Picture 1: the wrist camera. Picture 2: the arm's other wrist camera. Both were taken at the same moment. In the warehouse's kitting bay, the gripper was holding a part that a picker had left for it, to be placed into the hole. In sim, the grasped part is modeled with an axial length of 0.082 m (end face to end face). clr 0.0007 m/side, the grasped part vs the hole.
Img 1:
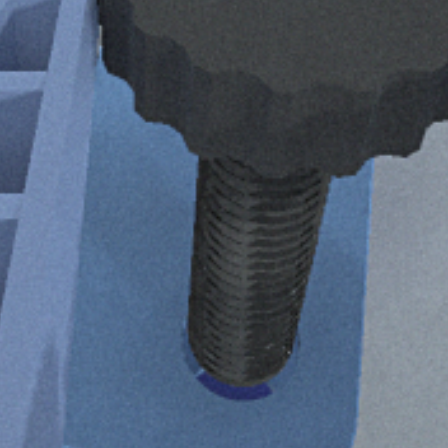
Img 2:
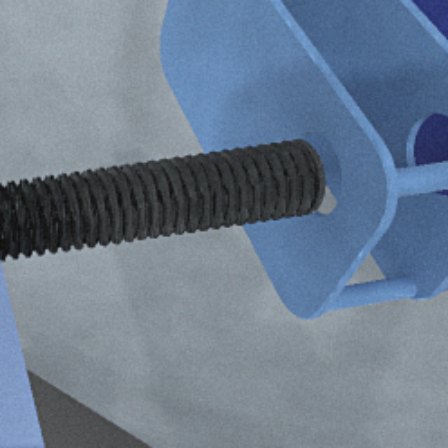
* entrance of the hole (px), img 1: (240, 340)
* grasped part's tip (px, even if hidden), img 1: (240, 334)
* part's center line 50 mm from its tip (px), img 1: (269, 131)
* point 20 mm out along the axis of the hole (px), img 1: (250, 272)
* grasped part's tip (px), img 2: (304, 176)
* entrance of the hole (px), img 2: (314, 173)
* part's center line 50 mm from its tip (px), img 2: (65, 212)
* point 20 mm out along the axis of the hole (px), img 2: (221, 187)
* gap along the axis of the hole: 2.4 mm
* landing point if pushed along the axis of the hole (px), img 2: (315, 175)
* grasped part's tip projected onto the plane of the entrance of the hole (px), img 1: (239, 342)
